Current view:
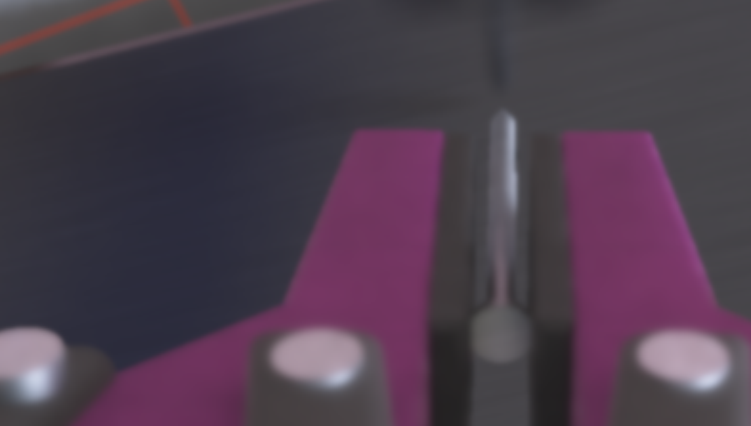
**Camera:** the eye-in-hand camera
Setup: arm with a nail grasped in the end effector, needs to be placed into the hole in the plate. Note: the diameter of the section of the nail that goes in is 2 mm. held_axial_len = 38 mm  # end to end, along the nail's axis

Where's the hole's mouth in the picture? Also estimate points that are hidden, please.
(503, 155)

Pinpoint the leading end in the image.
(502, 110)

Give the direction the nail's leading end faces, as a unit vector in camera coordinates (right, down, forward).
[-0.02, -0.42, 0.91]

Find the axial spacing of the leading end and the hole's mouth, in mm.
1.7 mm

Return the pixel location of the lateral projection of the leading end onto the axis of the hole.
(503, 164)

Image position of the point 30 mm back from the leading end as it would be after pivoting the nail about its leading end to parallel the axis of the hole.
(509, 305)

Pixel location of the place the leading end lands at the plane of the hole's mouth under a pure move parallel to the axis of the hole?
(502, 101)

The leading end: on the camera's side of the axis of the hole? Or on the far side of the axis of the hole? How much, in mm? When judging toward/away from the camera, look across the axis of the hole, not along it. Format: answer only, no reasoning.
camera's side, 5.6 mm

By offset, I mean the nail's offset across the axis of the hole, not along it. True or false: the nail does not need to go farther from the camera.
False

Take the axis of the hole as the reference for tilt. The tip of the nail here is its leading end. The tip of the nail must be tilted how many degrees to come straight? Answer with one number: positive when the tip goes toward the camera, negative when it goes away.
+5°

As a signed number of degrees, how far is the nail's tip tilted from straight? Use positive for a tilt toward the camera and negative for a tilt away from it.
-5°

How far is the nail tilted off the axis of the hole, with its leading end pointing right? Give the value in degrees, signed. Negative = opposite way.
+1

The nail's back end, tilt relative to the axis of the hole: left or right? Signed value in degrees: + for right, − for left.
-1
